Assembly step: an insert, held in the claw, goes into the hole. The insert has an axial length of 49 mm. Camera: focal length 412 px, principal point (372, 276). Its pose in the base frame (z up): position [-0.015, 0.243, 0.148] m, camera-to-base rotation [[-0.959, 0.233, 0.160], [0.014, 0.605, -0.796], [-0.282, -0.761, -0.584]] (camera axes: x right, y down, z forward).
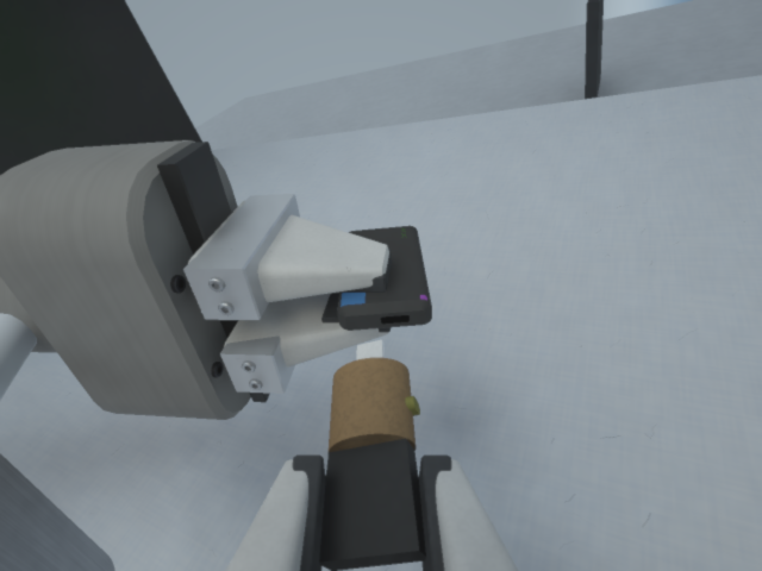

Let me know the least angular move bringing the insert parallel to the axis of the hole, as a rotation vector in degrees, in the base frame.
[8, 0, 2]
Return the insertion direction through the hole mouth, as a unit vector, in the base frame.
[0.00, -1.00, -0.05]
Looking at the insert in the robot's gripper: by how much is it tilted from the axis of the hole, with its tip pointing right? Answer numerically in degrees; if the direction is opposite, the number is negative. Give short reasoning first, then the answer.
Tip at (370, 344)
30 mm back along its center line: (371, 455)
If it were straight, that would be at (369, 445)
The difference has a component of 0.9 px right
At about 4.71 px/mm, that's 0.9 / 4.71 = 0.2 mm
Its back end leans asin(0.2 / 30) = 0° that way
=> 0
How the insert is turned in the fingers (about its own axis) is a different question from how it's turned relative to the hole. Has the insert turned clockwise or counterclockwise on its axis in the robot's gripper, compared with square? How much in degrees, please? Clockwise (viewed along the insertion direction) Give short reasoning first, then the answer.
Across its tip, its midline runs from (357, 347) to (383, 341)
Square in the fingers, that would run from (356, 344) to (383, 344)
So it's rolled about 21° counterclockwise
=> Counterclockwise, 21 deg
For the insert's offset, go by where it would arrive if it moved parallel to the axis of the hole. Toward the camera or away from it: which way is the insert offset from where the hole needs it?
Away
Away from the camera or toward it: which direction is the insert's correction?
Toward the camera.
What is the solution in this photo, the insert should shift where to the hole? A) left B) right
B
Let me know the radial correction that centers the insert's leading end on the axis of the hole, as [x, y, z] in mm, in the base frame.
[-7.0, 0.0, -1.0]
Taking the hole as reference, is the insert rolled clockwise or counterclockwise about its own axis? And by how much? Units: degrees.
Counterclockwise, 15 deg
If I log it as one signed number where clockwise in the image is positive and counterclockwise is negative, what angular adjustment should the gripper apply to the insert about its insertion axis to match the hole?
15°
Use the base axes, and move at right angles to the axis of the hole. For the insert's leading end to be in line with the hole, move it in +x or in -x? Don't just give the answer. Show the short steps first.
Move right ≈ 7.1 mm, along [-0.97, 0.01, -0.24]
Move away from the camera ≈ -0.8 mm, along [0.24, 0.05, -0.97]
x: 7.1 × -0.97 + -0.8 × 0.24 = -7.1 mm
=> -x
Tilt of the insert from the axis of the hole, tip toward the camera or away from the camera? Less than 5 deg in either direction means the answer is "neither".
Toward
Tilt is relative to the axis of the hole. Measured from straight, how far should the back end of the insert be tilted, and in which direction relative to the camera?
8°, toward the camera
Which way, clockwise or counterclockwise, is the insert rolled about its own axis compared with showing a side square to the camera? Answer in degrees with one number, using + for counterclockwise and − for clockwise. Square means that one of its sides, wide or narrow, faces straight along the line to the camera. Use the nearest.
+21
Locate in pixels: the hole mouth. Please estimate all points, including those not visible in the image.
(395, 319)
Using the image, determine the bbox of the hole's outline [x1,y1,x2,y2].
[380, 315, 409, 323]
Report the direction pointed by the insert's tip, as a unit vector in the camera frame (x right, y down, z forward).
[-0.01, -0.68, 0.73]
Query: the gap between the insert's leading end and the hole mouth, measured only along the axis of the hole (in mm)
8.9 mm
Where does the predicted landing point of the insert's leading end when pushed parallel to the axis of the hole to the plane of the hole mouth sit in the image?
(370, 322)
